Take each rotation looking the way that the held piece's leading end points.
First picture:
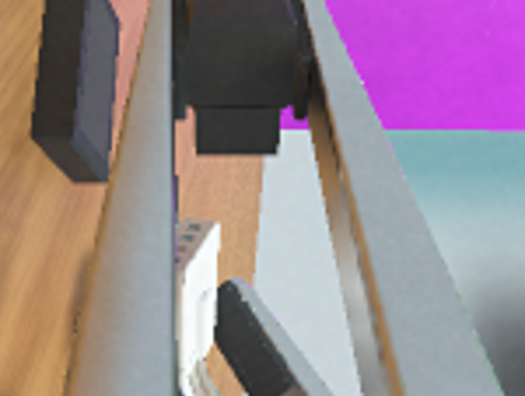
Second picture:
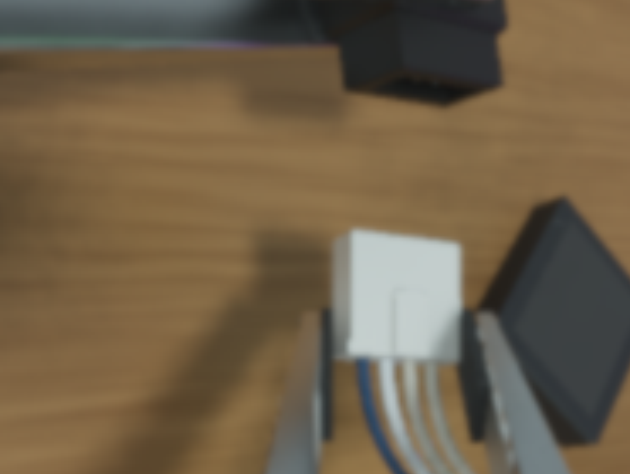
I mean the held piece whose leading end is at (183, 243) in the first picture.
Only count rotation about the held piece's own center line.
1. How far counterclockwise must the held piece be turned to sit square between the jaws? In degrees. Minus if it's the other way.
+25.2
